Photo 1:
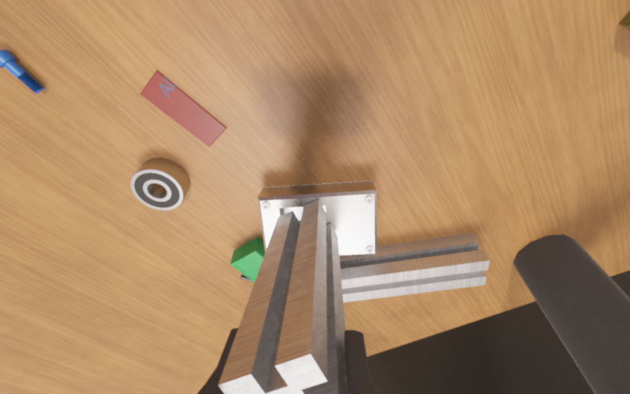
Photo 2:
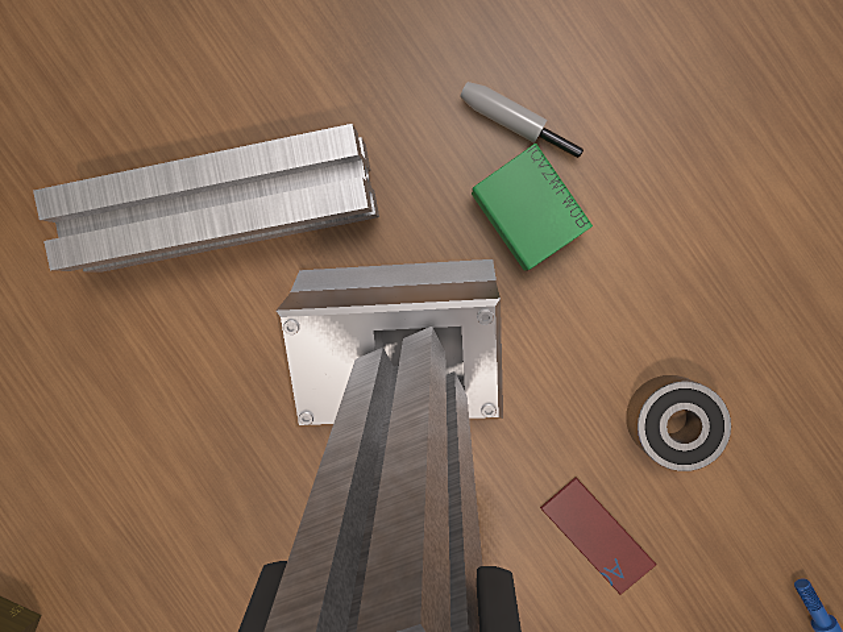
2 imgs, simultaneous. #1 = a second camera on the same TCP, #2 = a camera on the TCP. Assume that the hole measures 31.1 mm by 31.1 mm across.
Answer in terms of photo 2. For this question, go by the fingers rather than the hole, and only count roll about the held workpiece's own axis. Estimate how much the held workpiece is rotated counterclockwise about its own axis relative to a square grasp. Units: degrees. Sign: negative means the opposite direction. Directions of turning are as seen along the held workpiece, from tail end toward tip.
25.5
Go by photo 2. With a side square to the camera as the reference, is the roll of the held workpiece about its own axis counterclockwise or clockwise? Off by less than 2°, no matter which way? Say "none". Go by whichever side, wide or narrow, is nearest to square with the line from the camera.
Counterclockwise
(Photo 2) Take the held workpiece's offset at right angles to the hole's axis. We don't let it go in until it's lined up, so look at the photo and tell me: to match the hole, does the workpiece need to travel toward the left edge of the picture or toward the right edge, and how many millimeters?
Toward the right edge, 2.7 mm
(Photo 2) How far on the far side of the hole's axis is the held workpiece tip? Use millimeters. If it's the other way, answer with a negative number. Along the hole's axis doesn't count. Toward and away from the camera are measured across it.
2.7
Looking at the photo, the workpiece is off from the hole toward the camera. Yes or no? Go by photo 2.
No
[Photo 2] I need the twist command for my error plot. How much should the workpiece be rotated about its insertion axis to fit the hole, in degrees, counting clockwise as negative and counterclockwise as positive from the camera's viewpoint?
-21.3°
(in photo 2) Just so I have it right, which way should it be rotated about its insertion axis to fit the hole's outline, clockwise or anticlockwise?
Clockwise
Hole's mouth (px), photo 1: (304, 228)
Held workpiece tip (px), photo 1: (308, 226)
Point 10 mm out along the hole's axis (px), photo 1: (303, 234)
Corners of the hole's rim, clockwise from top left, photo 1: (278, 208), (325, 205), (328, 246), (283, 249)
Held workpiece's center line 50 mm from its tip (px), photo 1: (303, 269)
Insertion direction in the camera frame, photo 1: [0.02, -0.33, 0.94]
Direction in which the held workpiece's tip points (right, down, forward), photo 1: [0.03, -0.35, 0.94]
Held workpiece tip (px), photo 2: (411, 378)
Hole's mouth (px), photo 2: (420, 368)
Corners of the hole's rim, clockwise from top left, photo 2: (373, 330), (461, 326), (465, 404), (381, 407)
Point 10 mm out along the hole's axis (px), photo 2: (419, 381)
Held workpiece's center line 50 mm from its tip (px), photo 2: (403, 458)
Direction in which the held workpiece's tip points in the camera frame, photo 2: [0.03, -0.35, 0.94]
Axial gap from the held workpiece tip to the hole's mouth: 3.2 mm
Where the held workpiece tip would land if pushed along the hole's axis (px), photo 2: (412, 374)
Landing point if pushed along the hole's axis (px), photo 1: (308, 224)
